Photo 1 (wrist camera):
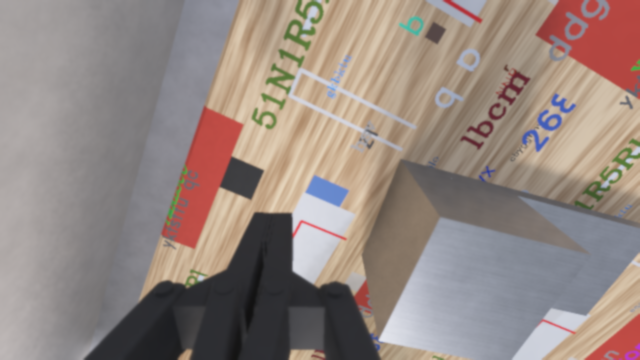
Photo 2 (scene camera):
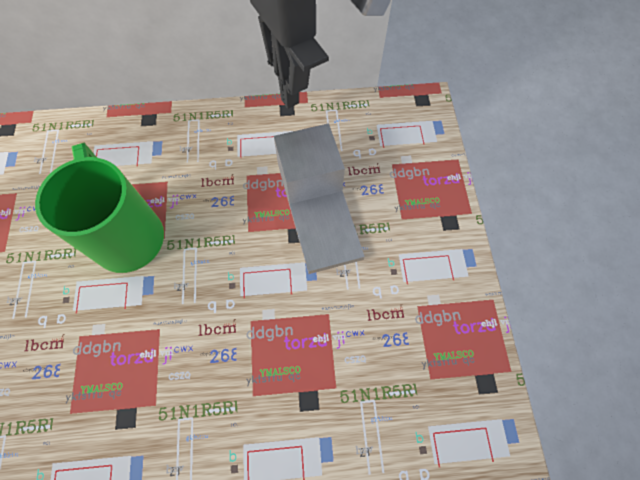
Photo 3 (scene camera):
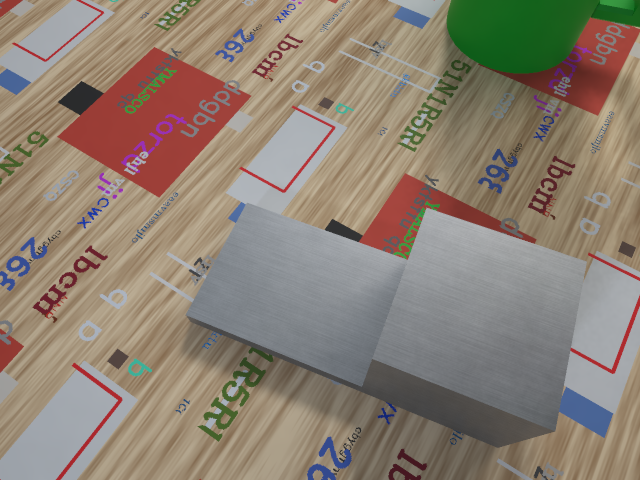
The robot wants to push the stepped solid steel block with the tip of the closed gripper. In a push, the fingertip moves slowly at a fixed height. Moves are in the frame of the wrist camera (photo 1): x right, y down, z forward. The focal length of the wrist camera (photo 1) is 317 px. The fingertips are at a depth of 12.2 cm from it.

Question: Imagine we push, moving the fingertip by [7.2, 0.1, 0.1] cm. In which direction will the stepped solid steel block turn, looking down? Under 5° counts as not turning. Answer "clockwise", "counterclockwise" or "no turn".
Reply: clockwise

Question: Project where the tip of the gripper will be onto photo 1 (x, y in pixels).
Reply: [460, 231]

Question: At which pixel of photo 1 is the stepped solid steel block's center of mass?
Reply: [472, 255]
